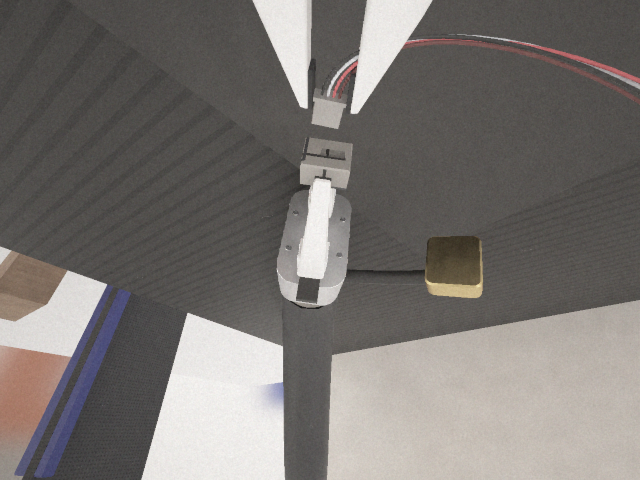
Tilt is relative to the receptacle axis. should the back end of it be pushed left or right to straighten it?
left

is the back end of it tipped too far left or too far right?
right

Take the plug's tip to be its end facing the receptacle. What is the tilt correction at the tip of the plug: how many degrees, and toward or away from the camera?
5° toward the camera

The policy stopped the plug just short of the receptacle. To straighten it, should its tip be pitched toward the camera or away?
Its tip should be pitched toward the camera.

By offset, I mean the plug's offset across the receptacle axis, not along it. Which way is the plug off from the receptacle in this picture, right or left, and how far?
Left, 5.8 mm
